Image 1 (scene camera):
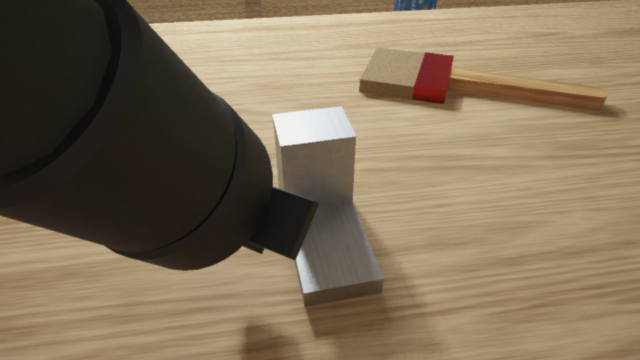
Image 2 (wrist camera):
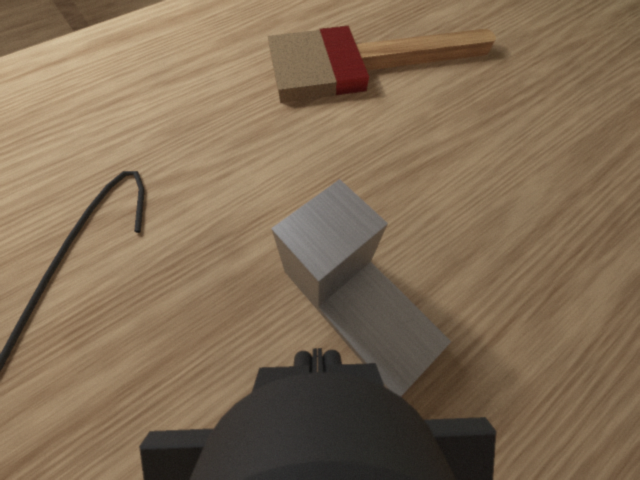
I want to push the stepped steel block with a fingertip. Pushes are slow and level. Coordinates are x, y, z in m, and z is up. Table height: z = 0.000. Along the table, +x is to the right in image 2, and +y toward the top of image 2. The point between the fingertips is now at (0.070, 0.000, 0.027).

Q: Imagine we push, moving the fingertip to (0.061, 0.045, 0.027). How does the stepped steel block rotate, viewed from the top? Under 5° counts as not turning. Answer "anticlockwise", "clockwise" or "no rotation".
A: clockwise

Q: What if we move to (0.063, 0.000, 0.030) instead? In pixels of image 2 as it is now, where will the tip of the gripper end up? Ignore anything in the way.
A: (301, 365)

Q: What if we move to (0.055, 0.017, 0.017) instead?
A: (287, 328)
